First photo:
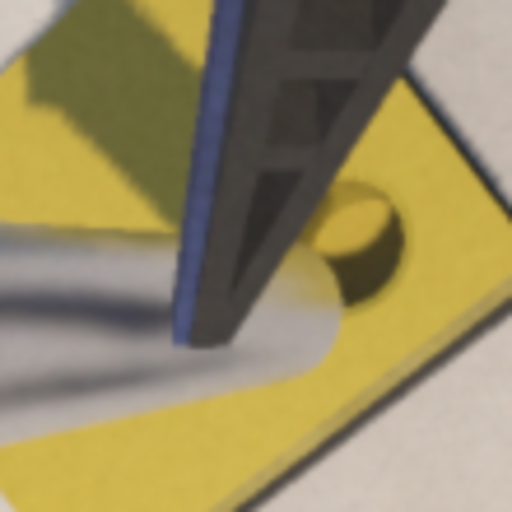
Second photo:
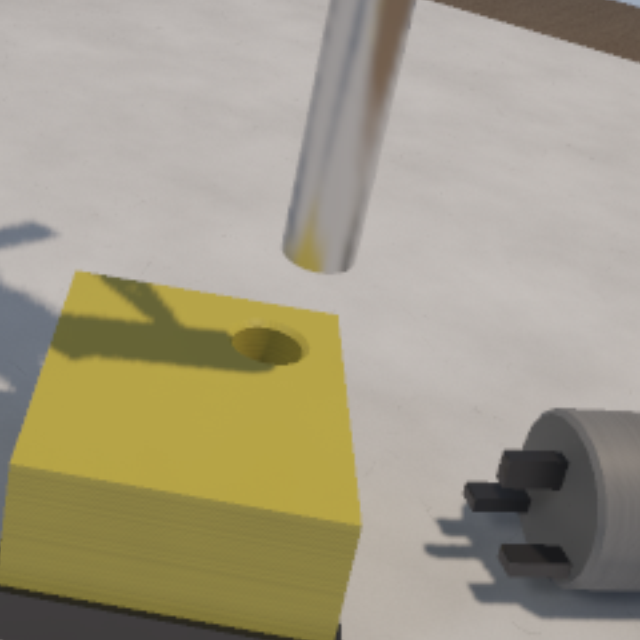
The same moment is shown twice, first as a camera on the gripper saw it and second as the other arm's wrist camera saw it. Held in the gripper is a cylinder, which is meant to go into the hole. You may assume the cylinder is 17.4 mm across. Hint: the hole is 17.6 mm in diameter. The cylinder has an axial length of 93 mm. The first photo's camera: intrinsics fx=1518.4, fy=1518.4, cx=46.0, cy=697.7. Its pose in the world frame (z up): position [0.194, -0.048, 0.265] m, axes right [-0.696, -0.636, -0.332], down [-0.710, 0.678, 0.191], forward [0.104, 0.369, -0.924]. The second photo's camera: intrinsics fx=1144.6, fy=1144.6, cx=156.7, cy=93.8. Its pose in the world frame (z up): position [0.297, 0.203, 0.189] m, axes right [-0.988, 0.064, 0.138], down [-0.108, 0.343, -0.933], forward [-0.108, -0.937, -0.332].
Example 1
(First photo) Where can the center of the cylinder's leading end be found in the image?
[272, 311]
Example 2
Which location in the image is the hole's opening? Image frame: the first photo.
[339, 243]
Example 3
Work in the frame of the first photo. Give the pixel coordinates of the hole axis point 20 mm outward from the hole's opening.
[315, 229]
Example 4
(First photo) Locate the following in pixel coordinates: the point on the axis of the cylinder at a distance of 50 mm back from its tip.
[118, 324]
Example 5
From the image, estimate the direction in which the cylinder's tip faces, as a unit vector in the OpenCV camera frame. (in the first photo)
[0.42, -0.25, 0.87]
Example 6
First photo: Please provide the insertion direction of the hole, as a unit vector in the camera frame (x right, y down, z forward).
[0.33, -0.19, 0.92]
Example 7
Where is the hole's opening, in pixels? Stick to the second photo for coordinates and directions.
[268, 341]
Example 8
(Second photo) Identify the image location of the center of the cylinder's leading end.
[318, 251]
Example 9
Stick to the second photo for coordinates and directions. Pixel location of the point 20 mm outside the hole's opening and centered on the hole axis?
[282, 269]
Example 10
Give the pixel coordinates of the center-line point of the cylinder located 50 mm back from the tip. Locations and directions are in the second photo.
[361, 54]
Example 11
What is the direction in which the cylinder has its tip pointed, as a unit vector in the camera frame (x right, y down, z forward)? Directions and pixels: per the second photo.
[-0.12, 0.89, 0.44]
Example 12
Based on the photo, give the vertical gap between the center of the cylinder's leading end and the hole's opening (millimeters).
30.5 mm
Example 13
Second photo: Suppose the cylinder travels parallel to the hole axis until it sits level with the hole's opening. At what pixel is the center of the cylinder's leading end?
[294, 365]
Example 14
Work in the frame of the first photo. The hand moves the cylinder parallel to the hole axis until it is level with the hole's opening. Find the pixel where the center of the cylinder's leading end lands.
[314, 321]
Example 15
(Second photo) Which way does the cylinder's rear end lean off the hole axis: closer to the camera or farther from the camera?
closer
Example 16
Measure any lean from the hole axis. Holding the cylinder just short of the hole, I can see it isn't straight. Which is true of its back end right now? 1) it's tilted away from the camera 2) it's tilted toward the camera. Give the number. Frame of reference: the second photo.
2
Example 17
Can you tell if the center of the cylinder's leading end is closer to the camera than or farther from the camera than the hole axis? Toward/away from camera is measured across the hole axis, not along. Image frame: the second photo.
closer
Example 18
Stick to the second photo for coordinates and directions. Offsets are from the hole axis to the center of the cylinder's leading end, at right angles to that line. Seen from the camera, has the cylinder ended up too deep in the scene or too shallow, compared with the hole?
Too shallow
